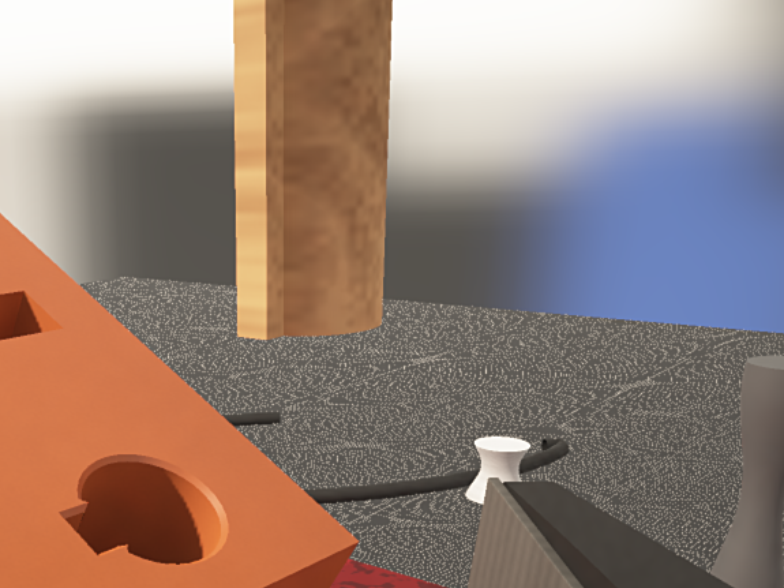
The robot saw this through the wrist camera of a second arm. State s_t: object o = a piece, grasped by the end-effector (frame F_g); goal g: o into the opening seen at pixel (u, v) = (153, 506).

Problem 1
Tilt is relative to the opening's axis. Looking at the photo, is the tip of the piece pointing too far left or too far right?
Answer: It's pointing too far right.
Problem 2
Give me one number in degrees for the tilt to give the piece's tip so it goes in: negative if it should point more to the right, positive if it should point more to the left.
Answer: +25°
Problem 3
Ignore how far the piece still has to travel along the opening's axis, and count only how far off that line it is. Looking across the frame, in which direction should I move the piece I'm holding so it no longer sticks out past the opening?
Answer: To the left.
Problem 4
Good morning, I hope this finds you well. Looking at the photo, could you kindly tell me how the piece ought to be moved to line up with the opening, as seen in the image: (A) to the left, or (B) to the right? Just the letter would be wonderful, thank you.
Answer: A
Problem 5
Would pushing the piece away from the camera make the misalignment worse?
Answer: Yes
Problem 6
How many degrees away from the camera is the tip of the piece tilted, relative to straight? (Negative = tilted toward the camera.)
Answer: -16°
